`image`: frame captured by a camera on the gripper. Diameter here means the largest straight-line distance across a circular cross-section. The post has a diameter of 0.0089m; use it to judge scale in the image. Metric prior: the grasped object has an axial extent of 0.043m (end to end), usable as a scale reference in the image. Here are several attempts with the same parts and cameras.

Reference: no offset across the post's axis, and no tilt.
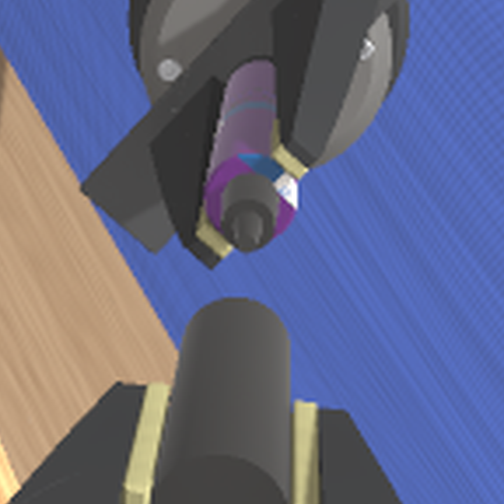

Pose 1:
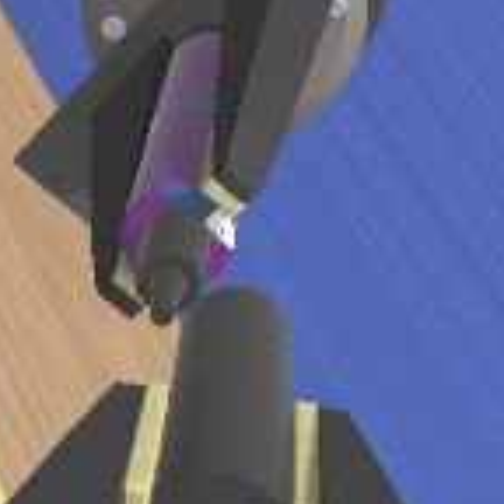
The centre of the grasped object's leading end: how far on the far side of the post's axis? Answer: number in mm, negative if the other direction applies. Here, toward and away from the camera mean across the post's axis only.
+1
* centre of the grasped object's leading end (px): (234, 335)

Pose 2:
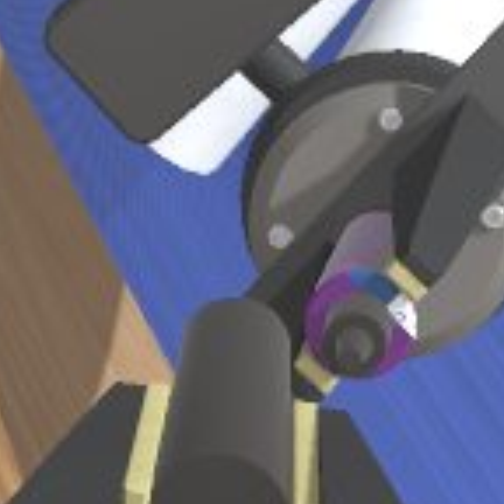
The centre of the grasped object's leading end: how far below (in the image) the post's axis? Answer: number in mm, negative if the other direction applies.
-2
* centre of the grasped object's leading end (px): (235, 347)

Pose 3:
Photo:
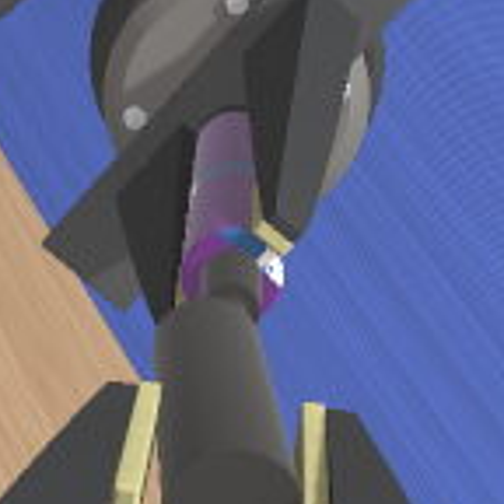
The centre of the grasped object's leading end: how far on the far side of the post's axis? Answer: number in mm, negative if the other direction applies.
-6
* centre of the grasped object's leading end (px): (206, 348)

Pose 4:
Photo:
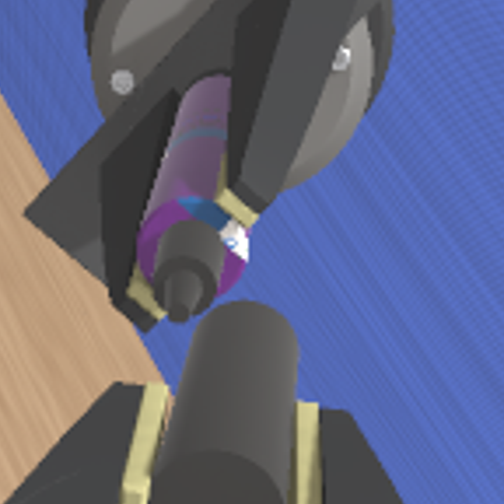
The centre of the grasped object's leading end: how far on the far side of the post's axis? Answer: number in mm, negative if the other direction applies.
+2
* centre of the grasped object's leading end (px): (244, 351)

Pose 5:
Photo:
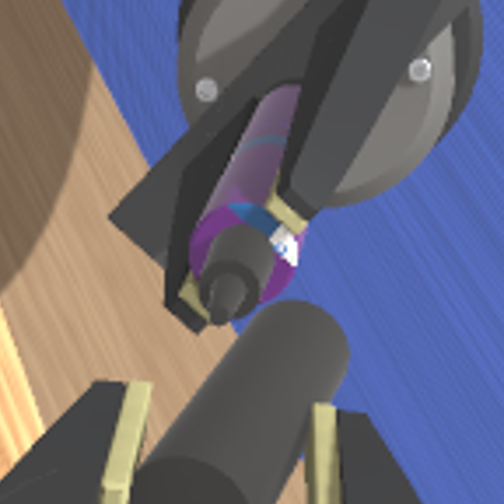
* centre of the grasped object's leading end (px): (296, 350)

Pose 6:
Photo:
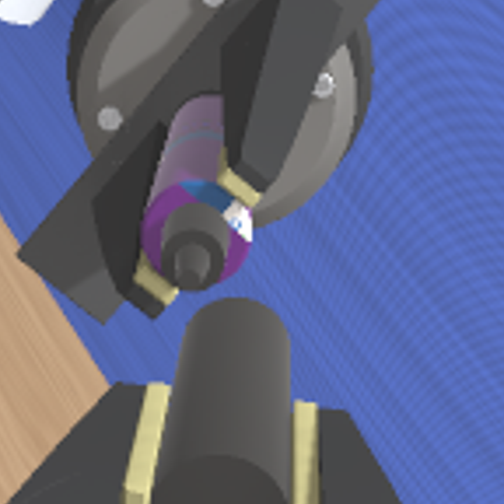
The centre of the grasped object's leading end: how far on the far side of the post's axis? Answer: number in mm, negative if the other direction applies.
+6
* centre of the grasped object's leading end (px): (235, 347)

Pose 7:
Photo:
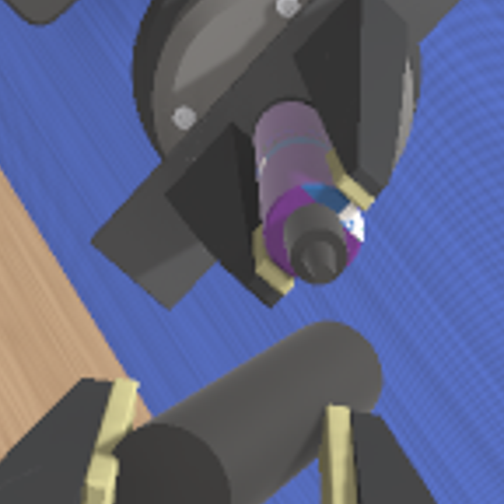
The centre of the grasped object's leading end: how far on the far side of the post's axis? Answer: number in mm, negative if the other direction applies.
+4
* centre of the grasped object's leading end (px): (331, 373)
